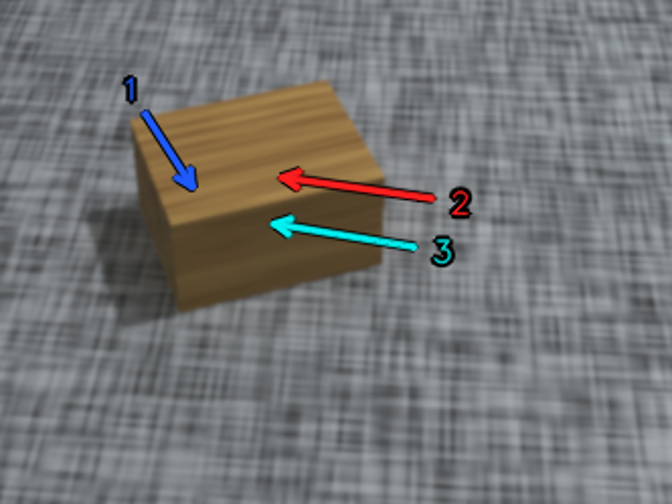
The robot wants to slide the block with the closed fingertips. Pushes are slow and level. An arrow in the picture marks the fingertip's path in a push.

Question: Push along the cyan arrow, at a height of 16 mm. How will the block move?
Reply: It slides along with almost no turn.
